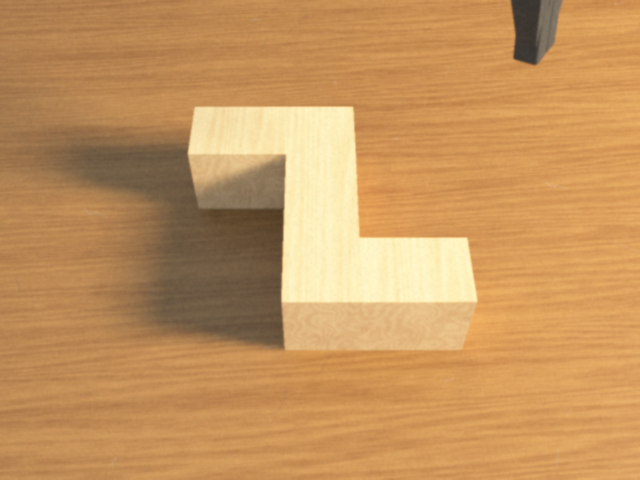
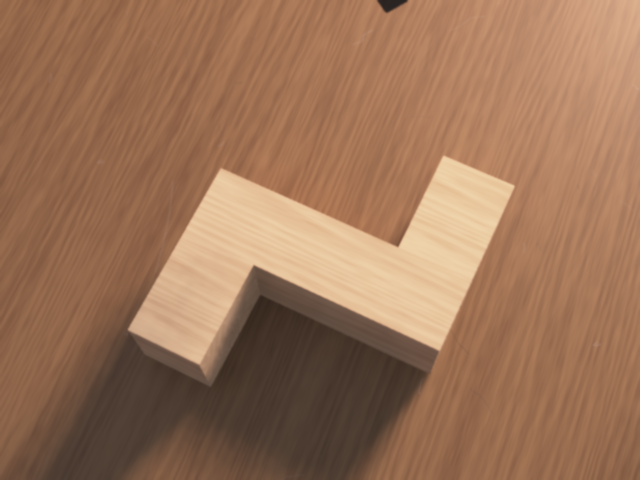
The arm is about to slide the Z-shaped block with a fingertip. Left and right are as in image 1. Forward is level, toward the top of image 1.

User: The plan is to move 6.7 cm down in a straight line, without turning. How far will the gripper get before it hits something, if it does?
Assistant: All the way
